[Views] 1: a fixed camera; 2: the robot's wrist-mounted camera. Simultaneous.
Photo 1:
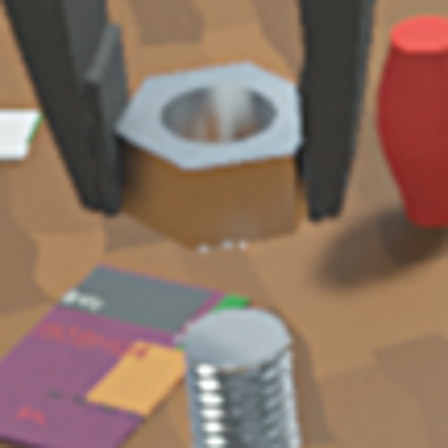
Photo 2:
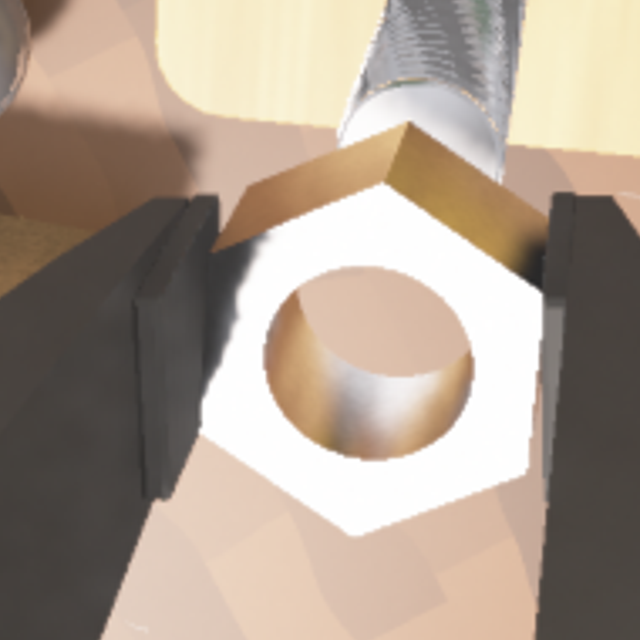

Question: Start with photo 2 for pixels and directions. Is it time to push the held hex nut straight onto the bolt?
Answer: Not yet. Swing the held hex nut's rear end 3° right, pivoting on its leading end. Move the held hex nut 1 mm left and 2 mm to the near side. Then push it straight on.
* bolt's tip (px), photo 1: (234, 336)
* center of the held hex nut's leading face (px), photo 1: (222, 197)
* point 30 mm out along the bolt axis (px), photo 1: (215, 158)
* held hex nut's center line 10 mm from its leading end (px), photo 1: (219, 136)
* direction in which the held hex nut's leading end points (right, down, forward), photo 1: [-0.01, 0.82, 0.57]
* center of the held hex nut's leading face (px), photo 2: (395, 286)
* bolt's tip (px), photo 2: (418, 159)
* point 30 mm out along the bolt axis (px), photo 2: (382, 303)
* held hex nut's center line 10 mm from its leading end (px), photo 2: (375, 342)
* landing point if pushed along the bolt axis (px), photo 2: (420, 181)
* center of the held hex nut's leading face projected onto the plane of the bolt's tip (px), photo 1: (236, 328)
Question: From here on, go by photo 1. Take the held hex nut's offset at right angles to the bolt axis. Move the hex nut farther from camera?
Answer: No
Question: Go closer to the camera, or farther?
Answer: Closer.
